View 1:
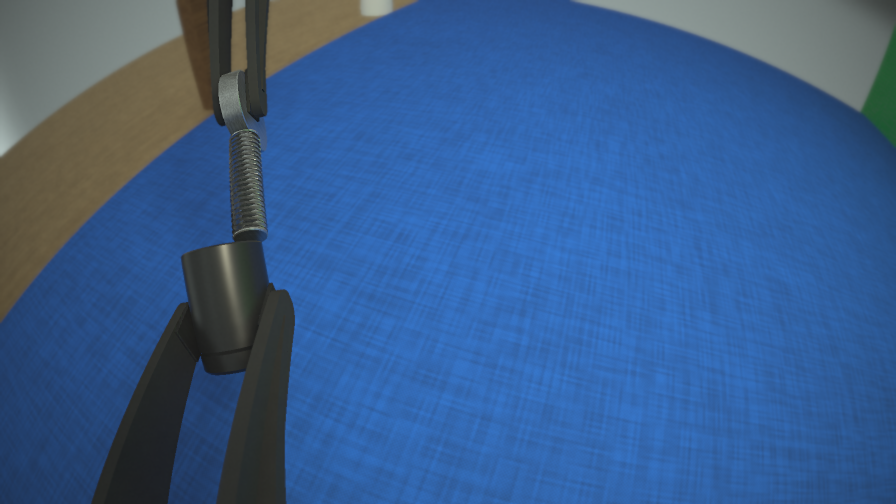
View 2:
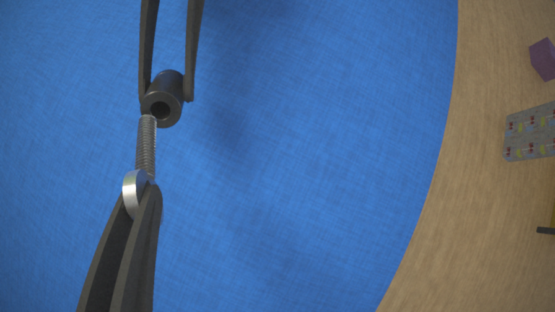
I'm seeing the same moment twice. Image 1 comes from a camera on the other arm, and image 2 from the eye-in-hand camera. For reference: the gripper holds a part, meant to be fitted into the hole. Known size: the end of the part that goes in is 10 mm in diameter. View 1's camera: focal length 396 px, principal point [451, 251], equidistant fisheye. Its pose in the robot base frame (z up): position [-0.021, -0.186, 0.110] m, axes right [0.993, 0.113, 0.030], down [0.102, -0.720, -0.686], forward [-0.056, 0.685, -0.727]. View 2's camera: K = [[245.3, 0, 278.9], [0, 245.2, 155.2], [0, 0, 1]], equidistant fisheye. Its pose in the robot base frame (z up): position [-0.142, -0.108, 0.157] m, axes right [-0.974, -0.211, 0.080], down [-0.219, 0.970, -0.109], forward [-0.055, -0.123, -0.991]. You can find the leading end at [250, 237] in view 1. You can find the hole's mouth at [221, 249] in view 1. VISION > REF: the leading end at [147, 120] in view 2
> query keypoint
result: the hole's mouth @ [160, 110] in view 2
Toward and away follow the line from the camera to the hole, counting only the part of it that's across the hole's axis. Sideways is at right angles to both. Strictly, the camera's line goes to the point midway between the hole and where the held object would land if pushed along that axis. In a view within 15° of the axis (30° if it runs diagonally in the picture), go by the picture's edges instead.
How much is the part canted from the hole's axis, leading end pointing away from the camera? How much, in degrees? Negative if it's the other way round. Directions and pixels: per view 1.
-18

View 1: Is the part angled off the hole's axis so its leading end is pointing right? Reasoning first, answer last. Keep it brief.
Leading end at [250, 237]
50 mm back along its center line: [244, 99]
If it were straight, that would be at [235, 68]
The difference has a component of 10.2 px right
At about 3.15 px/mm, that's 10.2 / 3.15 = 3.2 mm
Its tail end leans asin(3.2 / 50) = 4° that way, so its leading end points left
=> No

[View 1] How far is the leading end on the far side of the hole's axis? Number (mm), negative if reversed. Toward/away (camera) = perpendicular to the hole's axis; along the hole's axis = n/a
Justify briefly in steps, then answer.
View 1: leading end at [250, 237], hole at [221, 249]
View 2: leading end at [147, 120], hole at [160, 110]
Let g be the gap along the axis, d the offset away from view 1's camera, and s the offset to the right in view 1
s ≈ 8.3 mm
In view 1 it looks 1.6 mm out along the axis: 0.99 g - 0.11 d = 1.6
In view 2 it looks -4.6 mm across the axis (right is positive): 0.83 d - 0.56 s = -4.6
Solving: g = 1.6 mm, d = 0.1 mm
=> 0.1

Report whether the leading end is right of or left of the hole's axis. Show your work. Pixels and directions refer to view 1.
Leading end at [250, 237], hole at [221, 249]
Gap along the axis ≈ 1.6 mm
Pushed straight in, it lands at [251, 243]
Its miss has a component of 30.9 px right
Scale that way ≈ 3.71 px/mm
Offset = 30.9 / 3.71 = 8.3 mm
=> Right
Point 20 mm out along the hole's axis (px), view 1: [212, 174]
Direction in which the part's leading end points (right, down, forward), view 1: [0.29, 0.91, -0.30]
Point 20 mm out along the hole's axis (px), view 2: [152, 134]
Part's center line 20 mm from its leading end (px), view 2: [145, 153]
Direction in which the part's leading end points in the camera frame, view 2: [-0.24, -0.85, 0.47]
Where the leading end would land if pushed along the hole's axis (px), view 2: [148, 118]

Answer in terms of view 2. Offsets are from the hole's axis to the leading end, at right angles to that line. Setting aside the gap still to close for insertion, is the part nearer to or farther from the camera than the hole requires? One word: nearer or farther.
farther

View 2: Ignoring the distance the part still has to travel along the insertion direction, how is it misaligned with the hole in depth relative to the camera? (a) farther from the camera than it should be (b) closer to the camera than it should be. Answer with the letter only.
a

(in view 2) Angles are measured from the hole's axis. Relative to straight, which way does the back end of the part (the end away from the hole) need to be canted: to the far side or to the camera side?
Camera side

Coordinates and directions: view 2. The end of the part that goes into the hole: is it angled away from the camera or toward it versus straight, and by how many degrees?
Toward the camera, 13°
